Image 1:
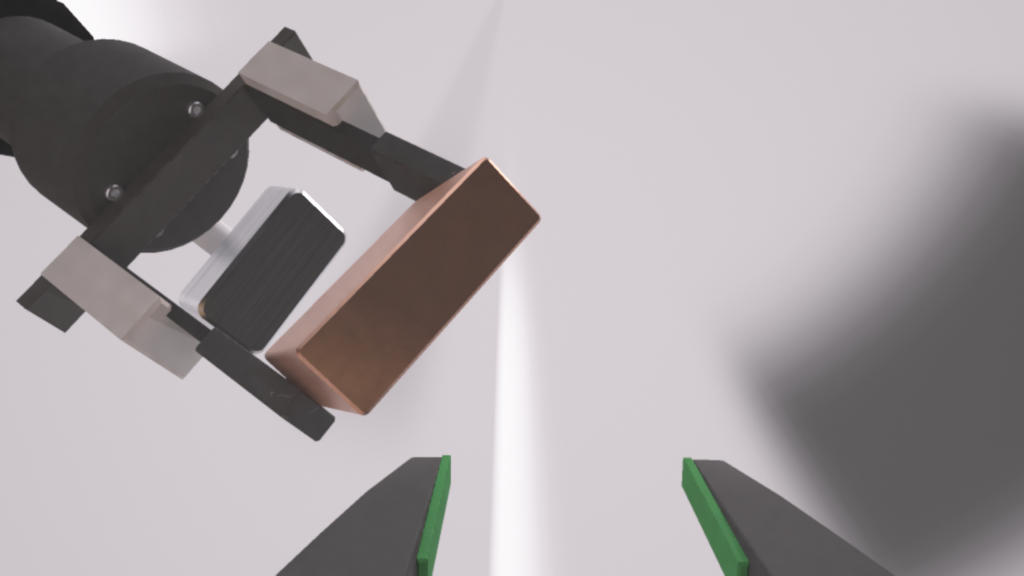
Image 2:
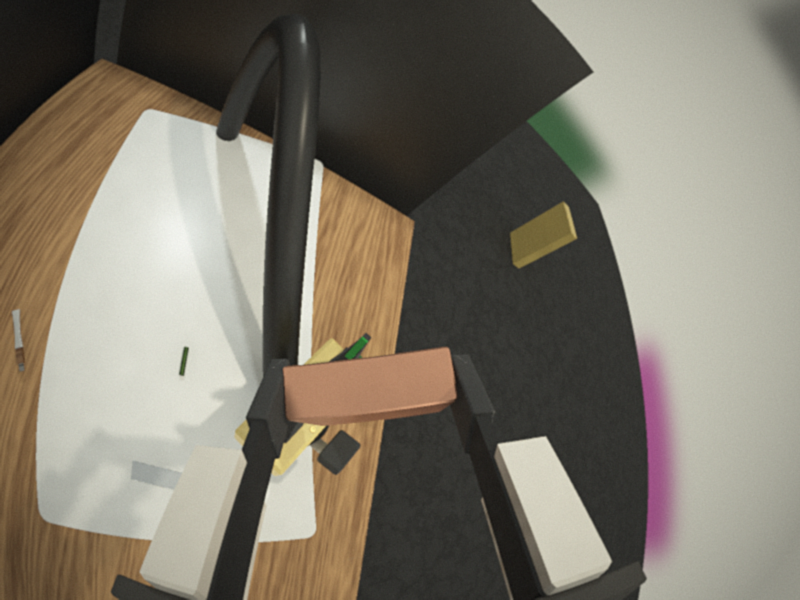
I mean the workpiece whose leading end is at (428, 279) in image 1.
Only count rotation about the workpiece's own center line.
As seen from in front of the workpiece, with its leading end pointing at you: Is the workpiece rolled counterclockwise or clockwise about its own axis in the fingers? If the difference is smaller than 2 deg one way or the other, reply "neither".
Clockwise
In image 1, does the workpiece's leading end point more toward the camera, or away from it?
Toward
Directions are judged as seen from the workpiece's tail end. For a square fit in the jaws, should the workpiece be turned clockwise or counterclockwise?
Clockwise
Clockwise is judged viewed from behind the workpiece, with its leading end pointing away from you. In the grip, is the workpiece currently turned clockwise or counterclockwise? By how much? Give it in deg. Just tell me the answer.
5 deg counterclockwise
